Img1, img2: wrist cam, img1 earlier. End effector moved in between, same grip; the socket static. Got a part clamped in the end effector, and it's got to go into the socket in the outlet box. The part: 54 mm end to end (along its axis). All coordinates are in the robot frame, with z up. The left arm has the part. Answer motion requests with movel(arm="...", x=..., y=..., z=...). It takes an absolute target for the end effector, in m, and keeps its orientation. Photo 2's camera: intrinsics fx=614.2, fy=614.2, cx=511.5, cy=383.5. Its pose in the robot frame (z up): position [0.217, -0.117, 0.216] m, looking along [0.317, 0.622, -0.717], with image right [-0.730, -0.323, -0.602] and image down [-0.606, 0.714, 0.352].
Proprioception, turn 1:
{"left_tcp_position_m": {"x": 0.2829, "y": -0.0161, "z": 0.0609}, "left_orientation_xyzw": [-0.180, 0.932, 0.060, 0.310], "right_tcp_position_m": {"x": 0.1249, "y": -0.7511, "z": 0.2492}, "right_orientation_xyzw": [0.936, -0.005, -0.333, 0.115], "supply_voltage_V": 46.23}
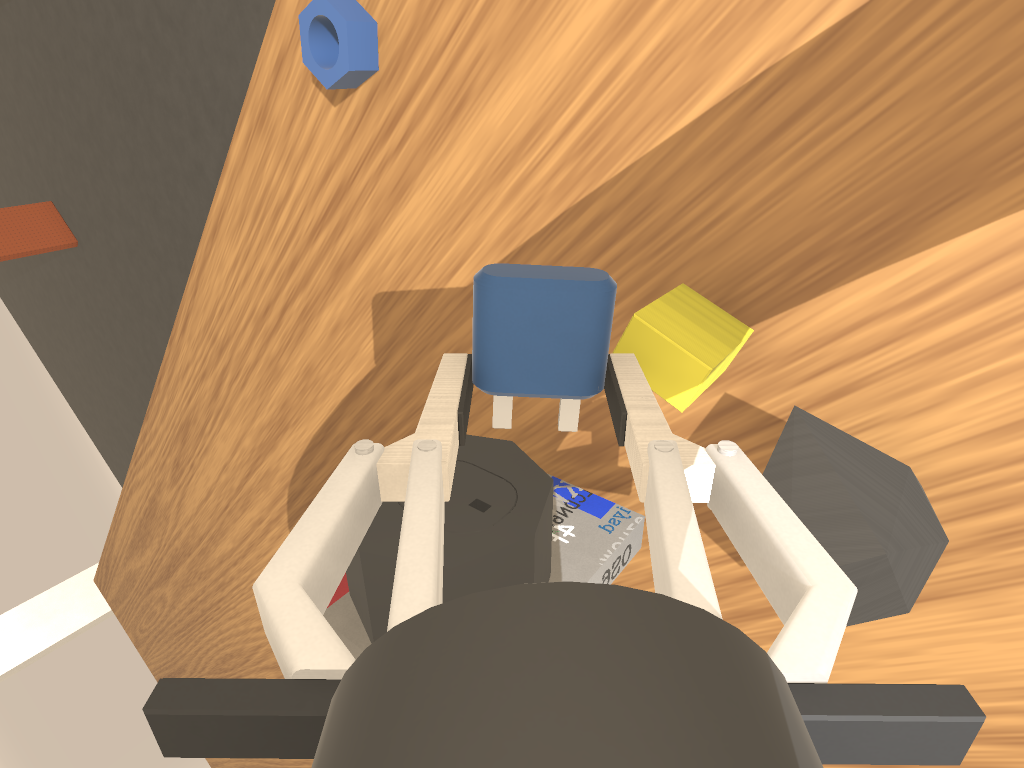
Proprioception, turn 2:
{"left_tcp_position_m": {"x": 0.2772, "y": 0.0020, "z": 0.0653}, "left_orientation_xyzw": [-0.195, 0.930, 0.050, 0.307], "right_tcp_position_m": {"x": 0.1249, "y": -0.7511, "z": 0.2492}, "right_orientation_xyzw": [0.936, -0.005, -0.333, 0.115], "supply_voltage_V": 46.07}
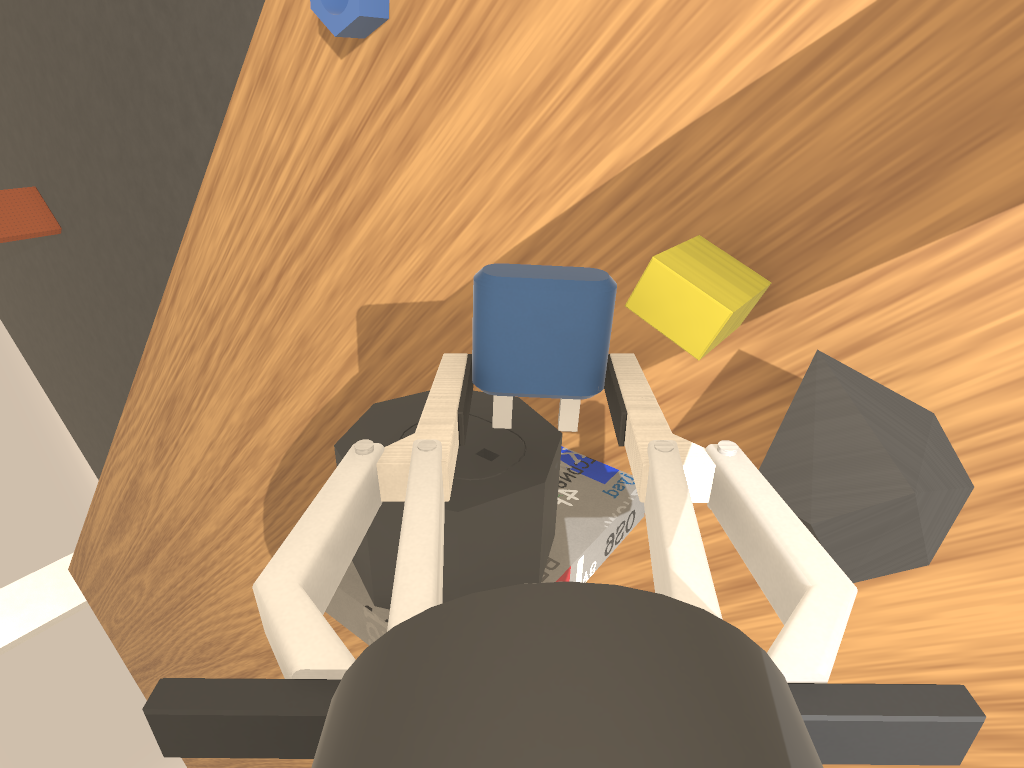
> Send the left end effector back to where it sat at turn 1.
movel(arm="left", x=0.2829, y=-0.0161, z=0.0609)
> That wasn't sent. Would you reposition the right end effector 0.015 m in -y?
movel(arm="right", x=0.1249, y=-0.7661, z=0.2492)
